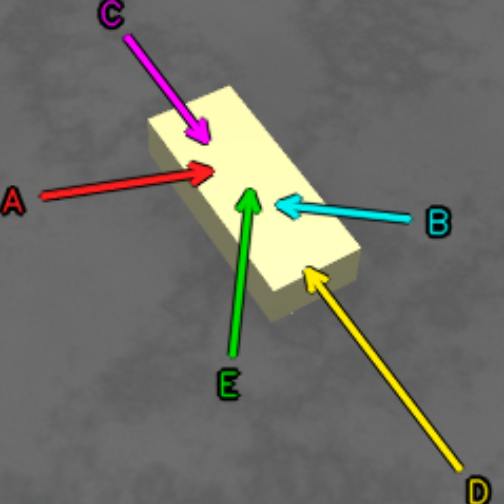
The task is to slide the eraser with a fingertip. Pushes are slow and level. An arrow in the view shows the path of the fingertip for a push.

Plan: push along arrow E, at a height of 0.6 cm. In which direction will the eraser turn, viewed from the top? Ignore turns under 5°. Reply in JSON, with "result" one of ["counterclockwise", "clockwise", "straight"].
{"result": "counterclockwise"}
